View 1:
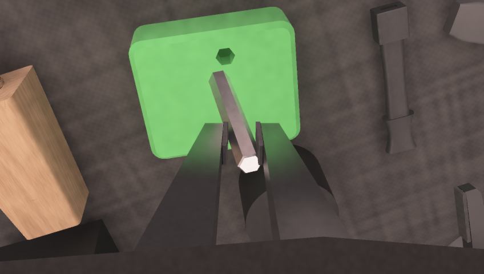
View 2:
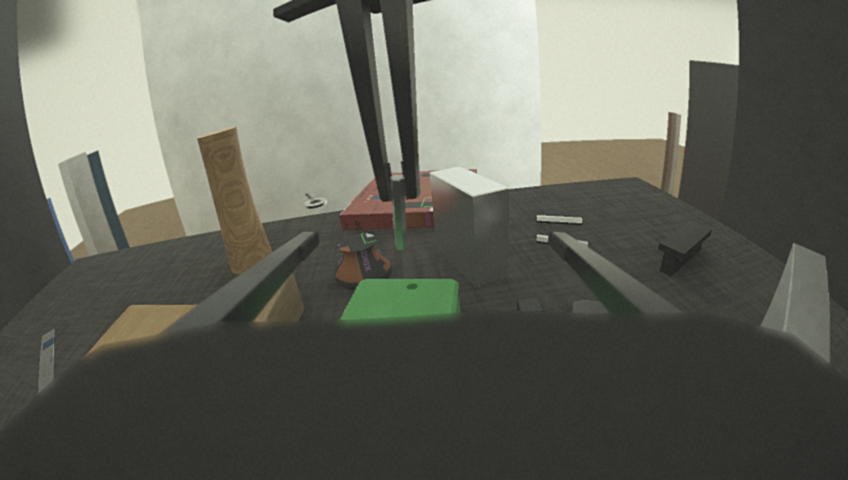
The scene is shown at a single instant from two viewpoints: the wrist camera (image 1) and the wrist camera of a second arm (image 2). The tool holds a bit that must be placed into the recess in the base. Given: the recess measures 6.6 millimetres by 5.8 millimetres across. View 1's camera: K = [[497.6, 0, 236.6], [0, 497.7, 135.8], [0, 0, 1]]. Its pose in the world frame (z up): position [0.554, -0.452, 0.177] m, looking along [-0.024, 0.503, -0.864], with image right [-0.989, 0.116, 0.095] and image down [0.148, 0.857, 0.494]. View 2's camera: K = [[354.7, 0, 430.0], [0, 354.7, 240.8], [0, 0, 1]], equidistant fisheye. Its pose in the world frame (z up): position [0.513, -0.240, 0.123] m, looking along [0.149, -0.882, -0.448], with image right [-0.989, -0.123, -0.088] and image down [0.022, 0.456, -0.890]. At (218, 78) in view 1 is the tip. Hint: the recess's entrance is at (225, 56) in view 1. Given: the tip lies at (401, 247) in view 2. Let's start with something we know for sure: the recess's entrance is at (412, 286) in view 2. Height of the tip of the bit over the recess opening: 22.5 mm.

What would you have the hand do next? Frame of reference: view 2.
Tilt the bit's rear end 4° to the left and 11° away from the viewer, pivoting on its tip. Move the bit 3 mm to the right and 3 mm toward the viewer. Then slide it straight in.

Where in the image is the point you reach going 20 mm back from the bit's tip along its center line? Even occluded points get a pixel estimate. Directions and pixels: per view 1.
(233, 117)

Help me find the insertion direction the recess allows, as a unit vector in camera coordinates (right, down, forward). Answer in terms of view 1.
[-0.09, -0.49, 0.86]

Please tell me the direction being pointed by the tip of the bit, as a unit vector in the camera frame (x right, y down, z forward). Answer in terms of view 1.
[-0.22, -0.61, 0.76]

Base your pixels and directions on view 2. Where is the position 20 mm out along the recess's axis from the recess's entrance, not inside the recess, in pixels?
(407, 253)

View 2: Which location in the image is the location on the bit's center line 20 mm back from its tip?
(399, 213)

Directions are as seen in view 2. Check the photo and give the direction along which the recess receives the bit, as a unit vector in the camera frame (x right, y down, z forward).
[0.09, 0.89, 0.45]

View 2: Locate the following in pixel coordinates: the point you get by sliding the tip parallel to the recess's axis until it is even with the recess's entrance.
(406, 284)

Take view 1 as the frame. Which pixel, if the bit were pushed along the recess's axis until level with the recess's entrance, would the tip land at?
(214, 52)

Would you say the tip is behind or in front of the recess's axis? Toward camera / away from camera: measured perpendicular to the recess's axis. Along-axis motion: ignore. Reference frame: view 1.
in front
